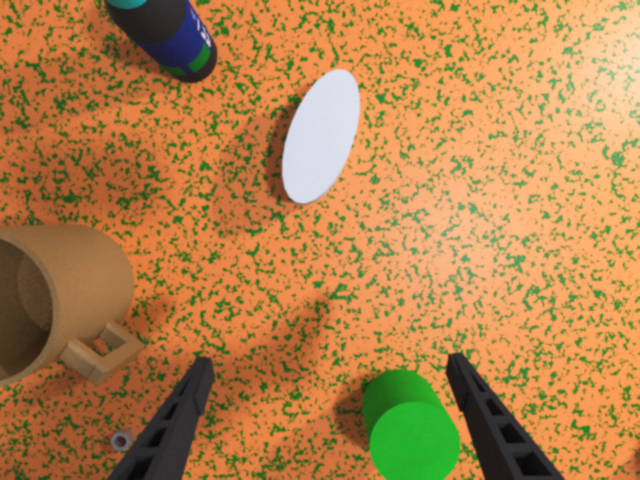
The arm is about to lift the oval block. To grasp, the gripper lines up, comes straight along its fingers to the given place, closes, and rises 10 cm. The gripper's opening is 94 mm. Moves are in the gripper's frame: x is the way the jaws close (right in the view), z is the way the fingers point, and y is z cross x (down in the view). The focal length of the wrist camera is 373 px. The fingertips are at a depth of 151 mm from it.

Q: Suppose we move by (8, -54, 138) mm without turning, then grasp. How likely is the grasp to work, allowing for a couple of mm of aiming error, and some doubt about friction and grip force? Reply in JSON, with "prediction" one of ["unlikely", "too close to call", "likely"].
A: {"prediction": "likely"}

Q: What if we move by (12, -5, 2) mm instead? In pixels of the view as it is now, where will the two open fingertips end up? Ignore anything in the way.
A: (243, 352) and (477, 349)

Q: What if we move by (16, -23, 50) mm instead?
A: (263, 254) and (455, 250)
